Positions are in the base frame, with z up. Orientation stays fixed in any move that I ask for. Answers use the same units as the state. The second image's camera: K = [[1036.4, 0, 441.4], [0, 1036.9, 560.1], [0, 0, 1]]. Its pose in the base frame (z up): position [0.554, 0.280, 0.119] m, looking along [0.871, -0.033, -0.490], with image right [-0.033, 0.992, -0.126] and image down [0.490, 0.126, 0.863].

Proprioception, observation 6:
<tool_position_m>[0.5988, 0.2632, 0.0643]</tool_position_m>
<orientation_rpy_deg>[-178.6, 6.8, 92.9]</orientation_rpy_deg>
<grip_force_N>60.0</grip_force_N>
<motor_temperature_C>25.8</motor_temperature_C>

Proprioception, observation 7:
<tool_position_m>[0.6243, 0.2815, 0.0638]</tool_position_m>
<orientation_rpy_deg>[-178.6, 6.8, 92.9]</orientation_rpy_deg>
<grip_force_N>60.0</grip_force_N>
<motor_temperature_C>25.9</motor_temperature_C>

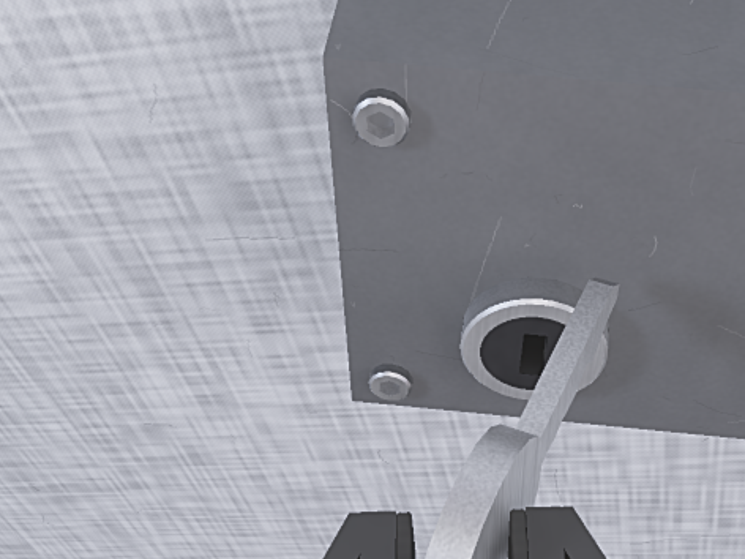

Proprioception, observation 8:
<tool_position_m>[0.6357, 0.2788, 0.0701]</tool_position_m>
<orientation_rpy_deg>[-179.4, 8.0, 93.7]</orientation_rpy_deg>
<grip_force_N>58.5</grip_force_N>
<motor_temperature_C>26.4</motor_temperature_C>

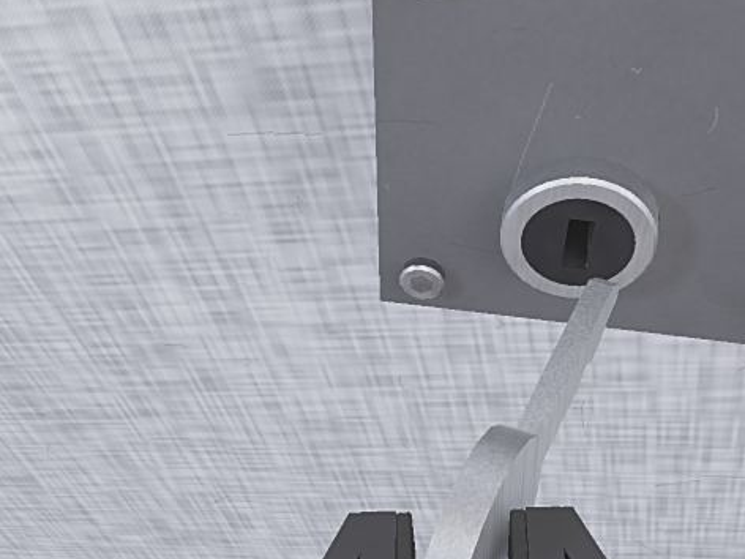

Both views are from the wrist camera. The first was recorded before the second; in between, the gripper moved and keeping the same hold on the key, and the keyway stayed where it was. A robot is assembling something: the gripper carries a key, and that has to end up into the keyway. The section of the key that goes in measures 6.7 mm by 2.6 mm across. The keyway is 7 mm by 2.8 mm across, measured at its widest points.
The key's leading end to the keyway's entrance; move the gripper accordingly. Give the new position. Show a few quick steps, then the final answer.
Now at [0.6357, 0.2788, 0.0701]
Move by [0.0006, -0.0035, -0.0066]
x: 0.6357 + 0.0006 = 0.6363
y: 0.2788 - 0.0035 = 0.2753
z: 0.0701 - 0.0066 = 0.0635
Answer: [0.6363, 0.2753, 0.0635]

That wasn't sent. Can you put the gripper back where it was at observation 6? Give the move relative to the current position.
[-0.0369, -0.0156, -0.0058]
